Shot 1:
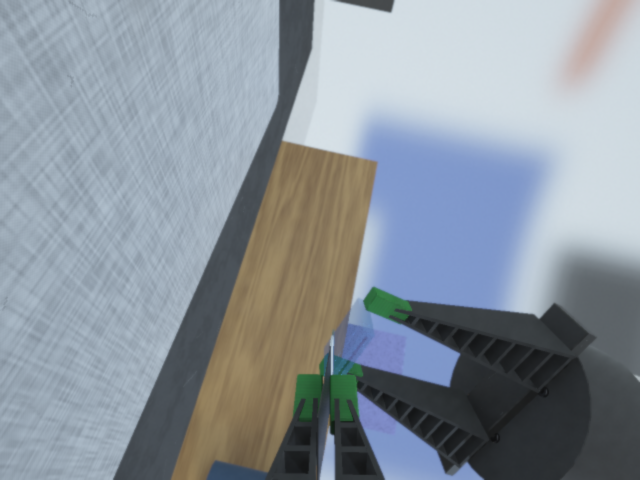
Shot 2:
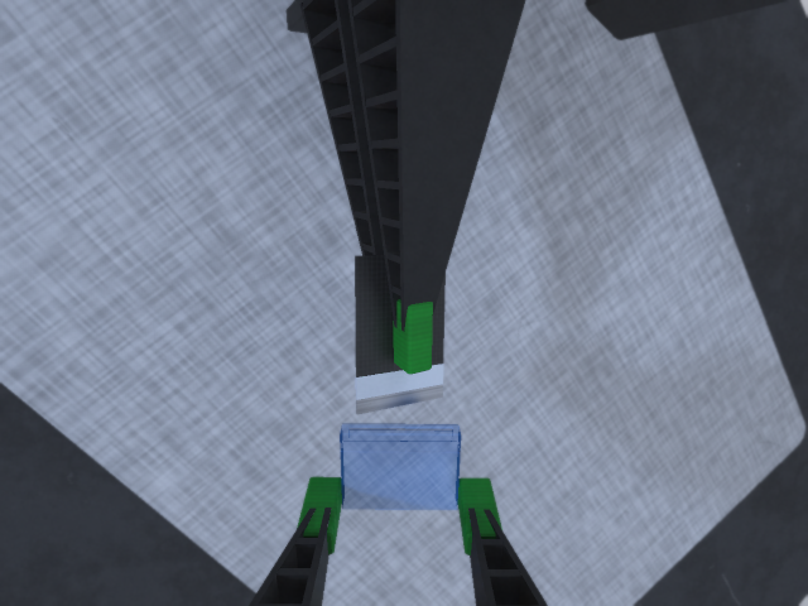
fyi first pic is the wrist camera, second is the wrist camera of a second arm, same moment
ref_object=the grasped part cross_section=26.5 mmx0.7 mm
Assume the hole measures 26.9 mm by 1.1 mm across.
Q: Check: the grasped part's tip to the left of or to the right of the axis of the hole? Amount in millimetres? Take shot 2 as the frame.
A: 0 mm
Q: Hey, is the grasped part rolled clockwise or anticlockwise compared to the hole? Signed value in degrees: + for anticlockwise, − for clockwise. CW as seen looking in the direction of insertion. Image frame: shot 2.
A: 28.3
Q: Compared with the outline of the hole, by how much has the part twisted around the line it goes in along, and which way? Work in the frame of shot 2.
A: Anticlockwise, 28.3°.
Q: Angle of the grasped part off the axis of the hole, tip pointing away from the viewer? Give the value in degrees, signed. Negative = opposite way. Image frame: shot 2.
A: -7.7
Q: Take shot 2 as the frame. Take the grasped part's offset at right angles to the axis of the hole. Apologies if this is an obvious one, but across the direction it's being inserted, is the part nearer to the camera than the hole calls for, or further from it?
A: further
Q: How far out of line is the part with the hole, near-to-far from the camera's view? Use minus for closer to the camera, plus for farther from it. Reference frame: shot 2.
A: +7 mm
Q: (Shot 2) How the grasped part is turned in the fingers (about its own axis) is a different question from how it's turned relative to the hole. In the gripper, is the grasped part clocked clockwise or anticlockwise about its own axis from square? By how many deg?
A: clockwise, 0.2 deg
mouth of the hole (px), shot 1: [348, 362]
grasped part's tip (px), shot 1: [333, 359]
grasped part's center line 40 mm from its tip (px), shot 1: [318, 452]
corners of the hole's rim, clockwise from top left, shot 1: [365, 337], [367, 338], [332, 385], [330, 384]
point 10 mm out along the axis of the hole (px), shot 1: [349, 381]
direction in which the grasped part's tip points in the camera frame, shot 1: [0.14, -0.32, 0.94]
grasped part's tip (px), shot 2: [401, 405]
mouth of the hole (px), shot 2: [400, 428]
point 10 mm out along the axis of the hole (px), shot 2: [400, 393]
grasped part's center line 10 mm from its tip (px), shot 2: [401, 369]
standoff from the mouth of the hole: 3 mm
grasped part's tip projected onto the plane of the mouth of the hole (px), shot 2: [401, 414]
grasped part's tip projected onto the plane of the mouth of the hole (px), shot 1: [332, 354]
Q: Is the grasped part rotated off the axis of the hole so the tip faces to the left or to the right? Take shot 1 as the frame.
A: right
